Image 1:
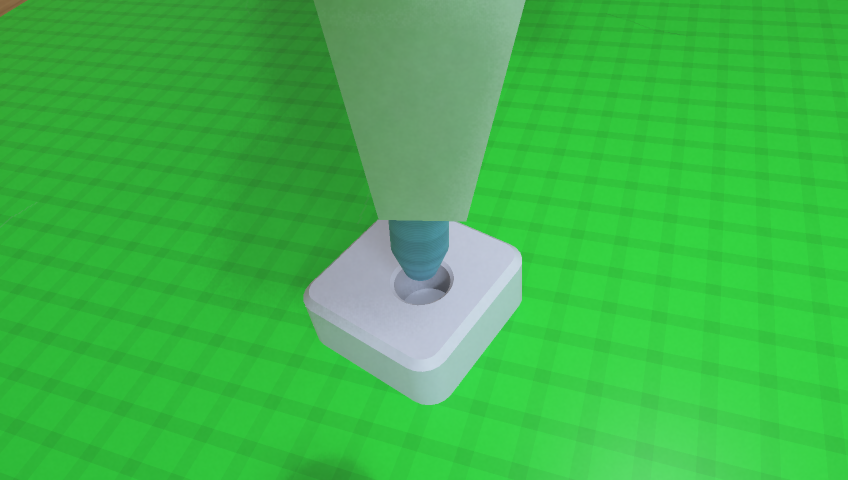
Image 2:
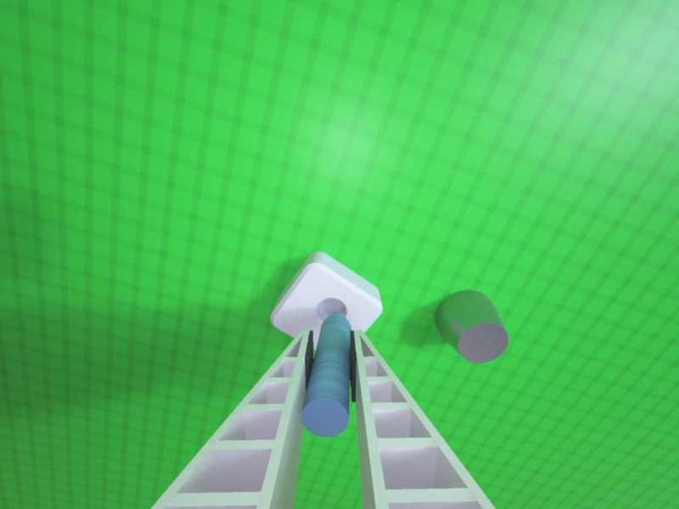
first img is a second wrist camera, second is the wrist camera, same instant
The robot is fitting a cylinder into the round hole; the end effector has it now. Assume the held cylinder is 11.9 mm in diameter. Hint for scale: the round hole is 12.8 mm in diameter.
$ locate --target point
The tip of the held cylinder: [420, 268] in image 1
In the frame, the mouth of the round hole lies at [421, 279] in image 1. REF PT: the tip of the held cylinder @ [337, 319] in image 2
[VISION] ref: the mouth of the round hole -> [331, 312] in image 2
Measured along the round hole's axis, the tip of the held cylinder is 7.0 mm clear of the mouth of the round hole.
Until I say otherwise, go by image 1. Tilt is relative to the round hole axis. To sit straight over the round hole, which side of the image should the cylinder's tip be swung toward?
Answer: Right
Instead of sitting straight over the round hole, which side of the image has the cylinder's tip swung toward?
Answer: Left
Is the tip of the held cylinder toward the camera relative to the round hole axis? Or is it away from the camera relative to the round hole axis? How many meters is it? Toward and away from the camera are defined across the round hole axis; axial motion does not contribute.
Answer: 0.003 m toward
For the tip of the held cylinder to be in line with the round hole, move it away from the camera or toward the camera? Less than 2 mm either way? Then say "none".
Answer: away
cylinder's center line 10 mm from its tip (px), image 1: [419, 234]
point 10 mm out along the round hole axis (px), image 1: [416, 249]
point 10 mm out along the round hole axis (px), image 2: [329, 325]
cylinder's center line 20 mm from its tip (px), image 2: [333, 348]
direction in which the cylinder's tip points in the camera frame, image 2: [0.04, -0.27, 0.96]
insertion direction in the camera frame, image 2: [0.01, -0.35, 0.94]
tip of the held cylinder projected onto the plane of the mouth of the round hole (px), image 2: [337, 310]
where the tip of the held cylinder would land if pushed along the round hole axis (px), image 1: [424, 289]
